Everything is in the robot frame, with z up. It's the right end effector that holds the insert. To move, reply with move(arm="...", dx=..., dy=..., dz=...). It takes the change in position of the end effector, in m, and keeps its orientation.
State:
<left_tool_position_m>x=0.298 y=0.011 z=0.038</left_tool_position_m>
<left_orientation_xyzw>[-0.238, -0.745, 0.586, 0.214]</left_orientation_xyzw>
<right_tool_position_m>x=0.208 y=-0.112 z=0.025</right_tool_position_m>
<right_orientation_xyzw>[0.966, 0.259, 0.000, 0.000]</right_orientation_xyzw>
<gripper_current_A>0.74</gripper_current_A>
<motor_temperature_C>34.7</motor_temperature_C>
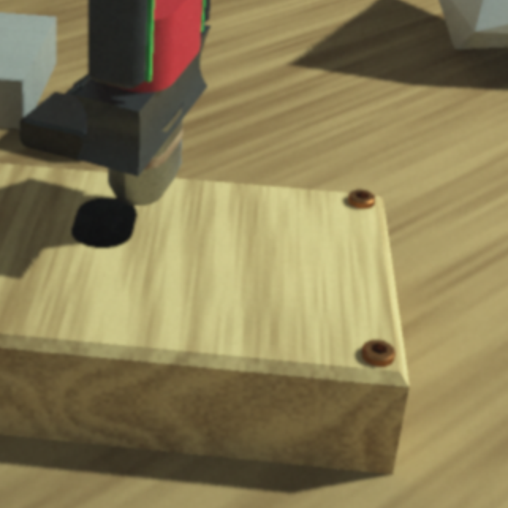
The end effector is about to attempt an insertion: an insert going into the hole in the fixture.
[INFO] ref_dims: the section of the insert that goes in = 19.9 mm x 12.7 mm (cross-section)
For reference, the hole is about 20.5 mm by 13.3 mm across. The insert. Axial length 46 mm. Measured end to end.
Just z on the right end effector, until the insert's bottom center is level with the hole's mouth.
move(arm="right", dx=0.000, dy=0.000, dz=-0.008)

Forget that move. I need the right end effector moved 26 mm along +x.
move(arm="right", dx=0.026, dy=0.000, dz=0.000)
